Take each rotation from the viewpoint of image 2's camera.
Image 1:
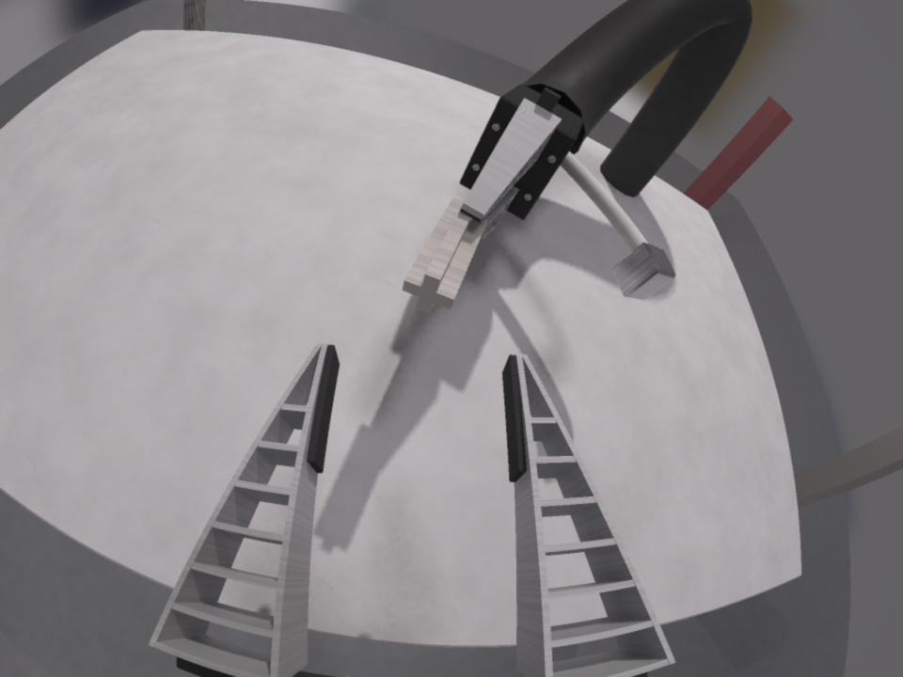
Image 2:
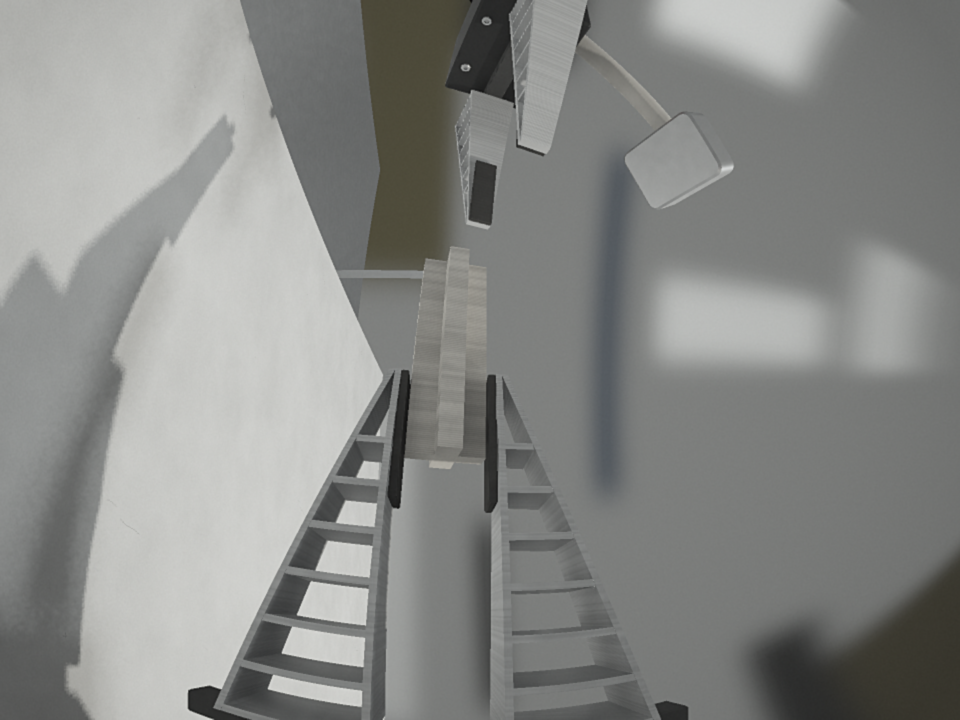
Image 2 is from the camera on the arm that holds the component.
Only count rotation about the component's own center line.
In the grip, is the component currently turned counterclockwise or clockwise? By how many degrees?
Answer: clockwise, 7°
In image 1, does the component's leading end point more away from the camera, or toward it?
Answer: toward
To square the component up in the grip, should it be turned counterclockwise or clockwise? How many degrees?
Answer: counterclockwise, 7°
